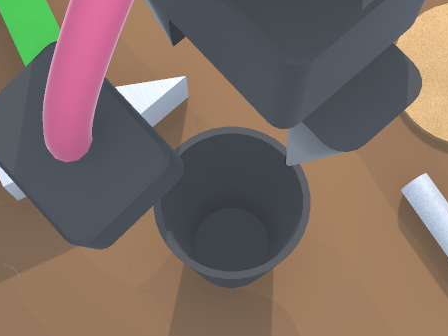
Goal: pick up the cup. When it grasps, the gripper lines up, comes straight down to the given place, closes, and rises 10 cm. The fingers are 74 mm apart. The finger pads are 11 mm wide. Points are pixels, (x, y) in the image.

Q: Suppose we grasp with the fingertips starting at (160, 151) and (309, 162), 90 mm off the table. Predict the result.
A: It slips out as the fingers close.
